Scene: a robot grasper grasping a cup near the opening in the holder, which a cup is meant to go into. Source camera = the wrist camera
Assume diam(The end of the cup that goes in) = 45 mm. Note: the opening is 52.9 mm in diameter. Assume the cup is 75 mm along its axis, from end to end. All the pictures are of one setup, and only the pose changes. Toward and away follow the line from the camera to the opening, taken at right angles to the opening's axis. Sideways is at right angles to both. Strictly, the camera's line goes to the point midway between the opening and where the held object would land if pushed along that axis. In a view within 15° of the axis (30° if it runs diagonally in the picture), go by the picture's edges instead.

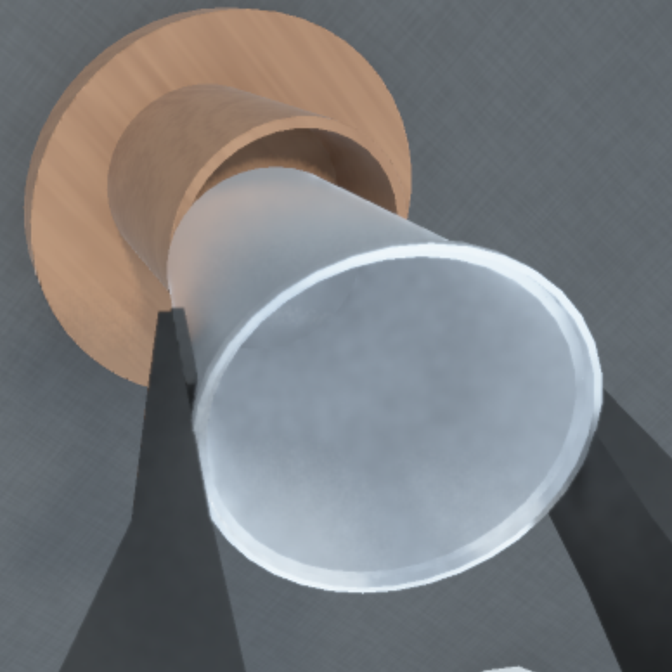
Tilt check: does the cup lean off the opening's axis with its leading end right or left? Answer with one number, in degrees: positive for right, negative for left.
8
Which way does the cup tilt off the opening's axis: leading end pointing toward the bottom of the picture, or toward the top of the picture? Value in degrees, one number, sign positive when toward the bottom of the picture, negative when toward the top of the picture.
-2
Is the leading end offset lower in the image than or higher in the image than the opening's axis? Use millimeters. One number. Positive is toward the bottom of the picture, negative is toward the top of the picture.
3.8
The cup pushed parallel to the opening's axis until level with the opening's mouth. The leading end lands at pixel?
(259,259)

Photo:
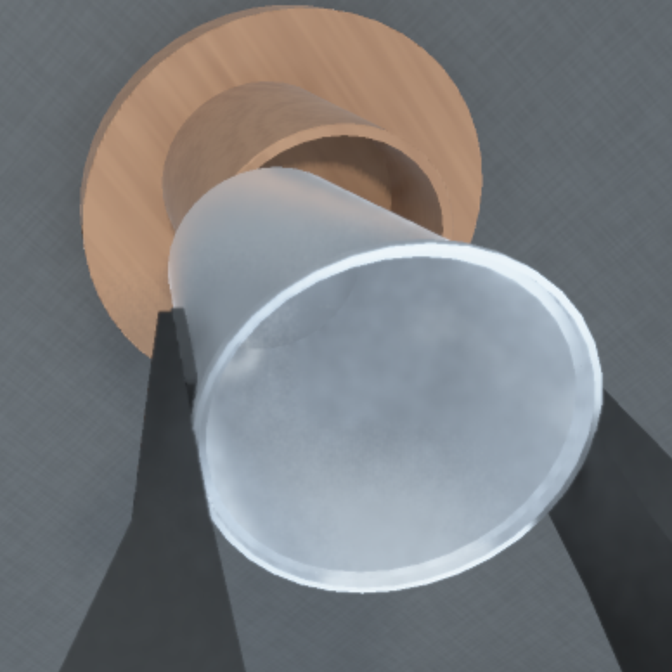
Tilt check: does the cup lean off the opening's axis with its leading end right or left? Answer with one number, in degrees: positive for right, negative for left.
0
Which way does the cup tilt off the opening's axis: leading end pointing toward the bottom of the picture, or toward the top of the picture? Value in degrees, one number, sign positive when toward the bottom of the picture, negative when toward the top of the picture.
0
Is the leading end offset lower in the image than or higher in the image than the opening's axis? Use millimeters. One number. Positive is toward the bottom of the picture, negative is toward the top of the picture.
2.5
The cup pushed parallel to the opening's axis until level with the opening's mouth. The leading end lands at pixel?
(262,259)

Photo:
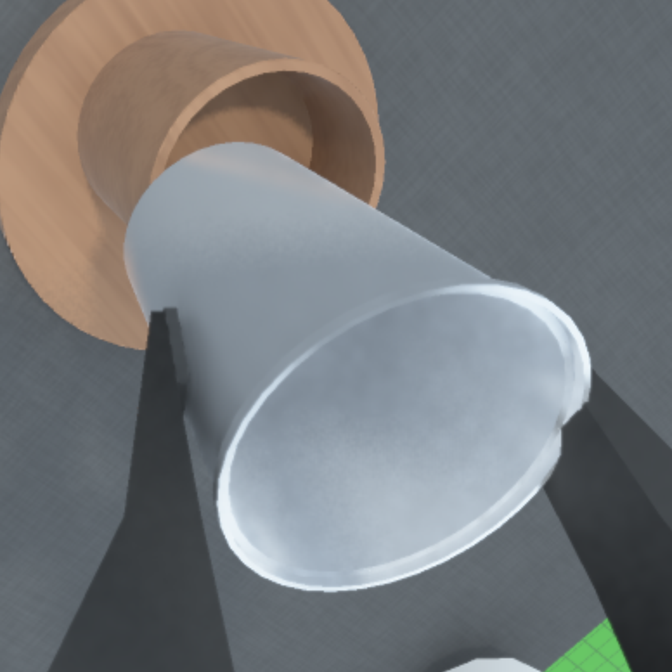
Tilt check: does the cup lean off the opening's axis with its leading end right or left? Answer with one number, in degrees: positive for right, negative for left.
0
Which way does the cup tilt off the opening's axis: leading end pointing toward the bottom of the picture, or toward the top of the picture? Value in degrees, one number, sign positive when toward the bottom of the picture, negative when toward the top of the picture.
-8
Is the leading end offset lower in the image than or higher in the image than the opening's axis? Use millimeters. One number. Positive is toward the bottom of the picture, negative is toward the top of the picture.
9.2
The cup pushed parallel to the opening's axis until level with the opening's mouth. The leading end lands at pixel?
(212,231)

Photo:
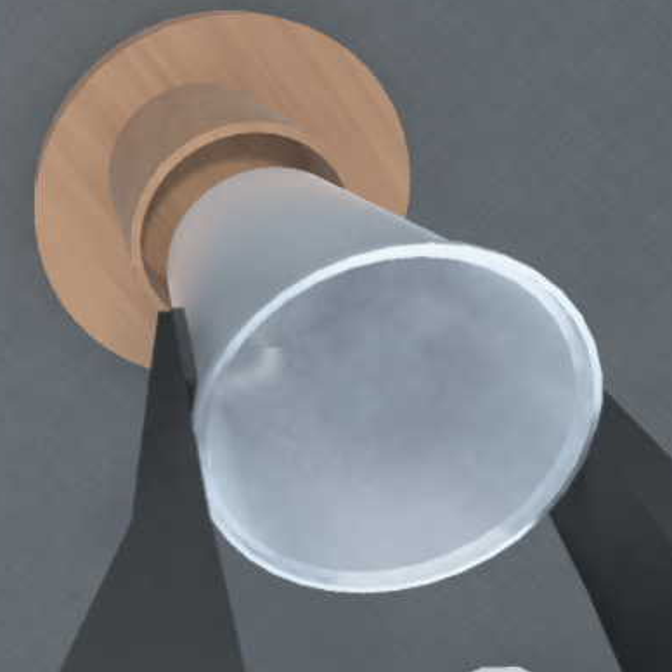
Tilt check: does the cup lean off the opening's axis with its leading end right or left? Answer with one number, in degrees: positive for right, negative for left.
0
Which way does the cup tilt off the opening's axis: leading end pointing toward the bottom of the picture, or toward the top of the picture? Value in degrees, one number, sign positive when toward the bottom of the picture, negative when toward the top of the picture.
0
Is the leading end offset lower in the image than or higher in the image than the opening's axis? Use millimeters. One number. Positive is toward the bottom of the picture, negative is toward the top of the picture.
0.0
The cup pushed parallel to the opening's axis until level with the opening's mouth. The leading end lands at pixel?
(245,237)

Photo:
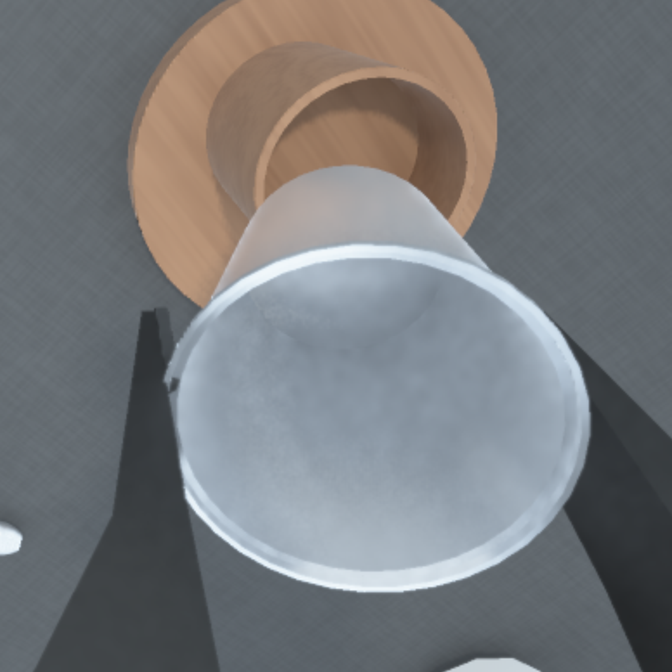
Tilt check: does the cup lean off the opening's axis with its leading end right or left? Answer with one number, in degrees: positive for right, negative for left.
17
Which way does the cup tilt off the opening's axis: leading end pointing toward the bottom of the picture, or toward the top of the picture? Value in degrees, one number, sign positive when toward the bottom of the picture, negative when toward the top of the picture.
-1
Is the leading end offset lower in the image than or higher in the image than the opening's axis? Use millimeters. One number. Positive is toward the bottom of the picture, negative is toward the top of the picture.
9.9
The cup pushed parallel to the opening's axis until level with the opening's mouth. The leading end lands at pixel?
(295,217)

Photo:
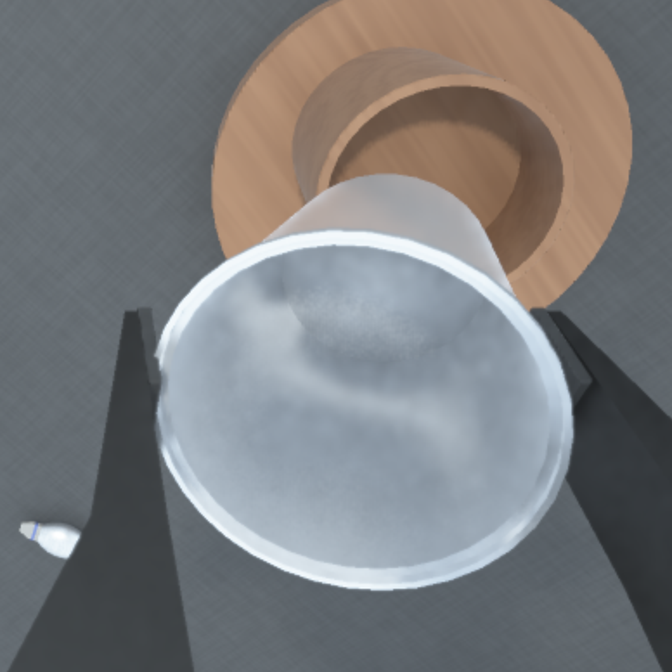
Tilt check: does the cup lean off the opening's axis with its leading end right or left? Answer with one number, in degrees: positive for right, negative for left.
14
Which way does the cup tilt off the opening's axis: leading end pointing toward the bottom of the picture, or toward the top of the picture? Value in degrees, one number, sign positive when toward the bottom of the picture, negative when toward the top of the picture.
0
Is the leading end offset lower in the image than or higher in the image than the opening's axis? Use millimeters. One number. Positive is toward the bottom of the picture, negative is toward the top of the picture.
12.2
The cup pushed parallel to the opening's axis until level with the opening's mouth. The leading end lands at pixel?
(363,242)

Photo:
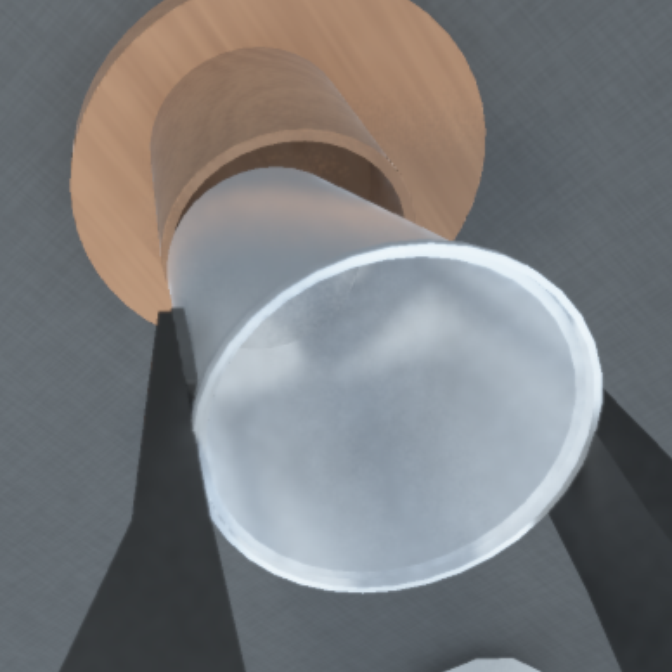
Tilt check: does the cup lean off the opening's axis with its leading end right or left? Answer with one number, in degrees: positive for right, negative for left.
-8
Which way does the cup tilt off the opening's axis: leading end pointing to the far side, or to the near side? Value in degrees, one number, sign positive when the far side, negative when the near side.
6
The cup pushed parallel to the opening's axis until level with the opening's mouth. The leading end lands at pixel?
(261,254)

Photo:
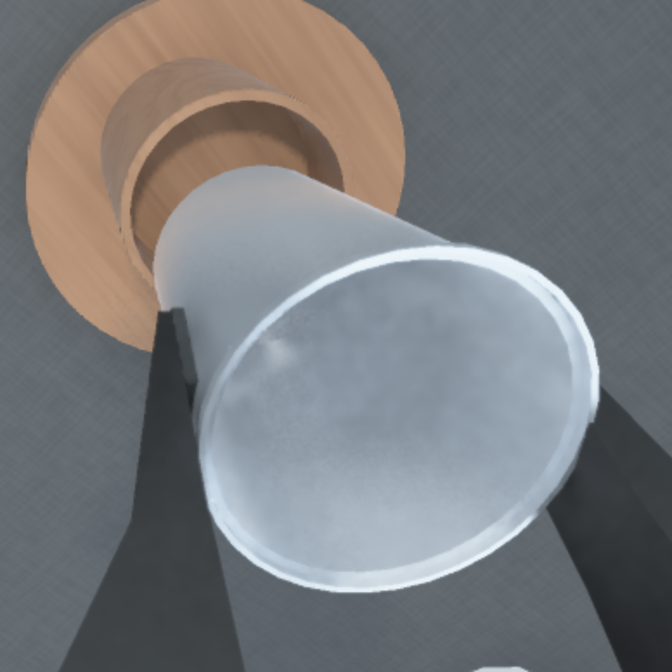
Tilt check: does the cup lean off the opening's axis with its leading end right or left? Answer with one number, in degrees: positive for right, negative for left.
-3
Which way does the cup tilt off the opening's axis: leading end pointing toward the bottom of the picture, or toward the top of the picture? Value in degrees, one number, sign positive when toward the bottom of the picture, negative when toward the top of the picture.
-1
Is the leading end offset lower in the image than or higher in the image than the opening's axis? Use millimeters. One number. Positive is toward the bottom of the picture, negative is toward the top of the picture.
7.1
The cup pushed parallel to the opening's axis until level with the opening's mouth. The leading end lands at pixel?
(232,236)
